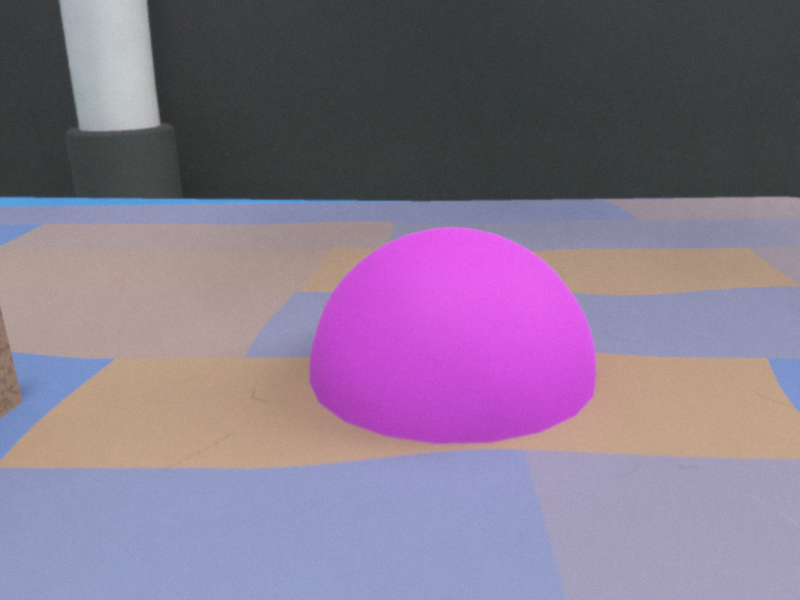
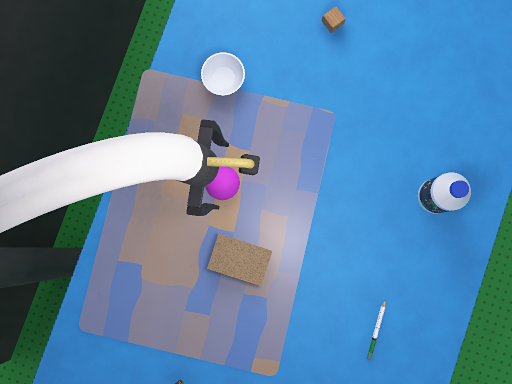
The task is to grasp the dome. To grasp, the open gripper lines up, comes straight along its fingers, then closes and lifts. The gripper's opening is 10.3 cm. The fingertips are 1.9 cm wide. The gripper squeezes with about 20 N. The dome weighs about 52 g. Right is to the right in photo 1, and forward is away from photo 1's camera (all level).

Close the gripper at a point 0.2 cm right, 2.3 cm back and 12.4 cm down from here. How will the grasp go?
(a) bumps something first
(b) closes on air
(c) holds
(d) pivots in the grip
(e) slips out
e
